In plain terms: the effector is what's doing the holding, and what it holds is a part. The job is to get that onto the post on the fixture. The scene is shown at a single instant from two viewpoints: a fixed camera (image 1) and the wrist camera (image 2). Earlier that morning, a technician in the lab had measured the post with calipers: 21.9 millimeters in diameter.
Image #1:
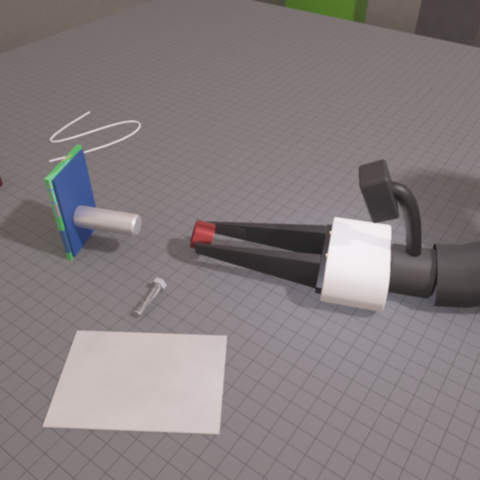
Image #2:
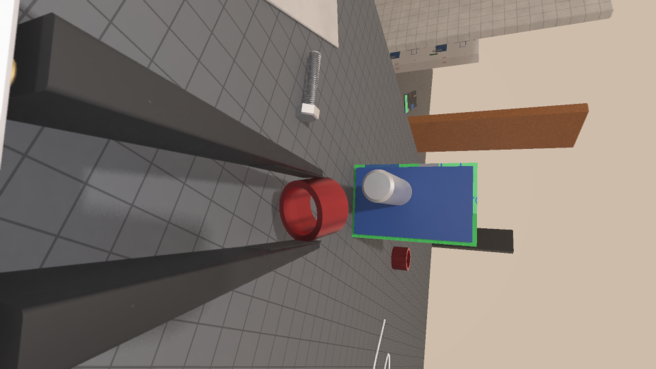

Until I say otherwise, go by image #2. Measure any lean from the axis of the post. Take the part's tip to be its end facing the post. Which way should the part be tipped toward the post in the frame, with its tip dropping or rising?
dropping
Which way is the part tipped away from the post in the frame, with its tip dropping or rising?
rising
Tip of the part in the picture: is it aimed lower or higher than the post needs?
higher
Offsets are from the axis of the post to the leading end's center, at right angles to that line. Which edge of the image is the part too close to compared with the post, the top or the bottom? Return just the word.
bottom
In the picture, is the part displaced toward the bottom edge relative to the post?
Yes
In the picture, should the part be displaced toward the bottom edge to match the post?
No
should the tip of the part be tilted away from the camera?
yes
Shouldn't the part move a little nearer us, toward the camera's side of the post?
Yes
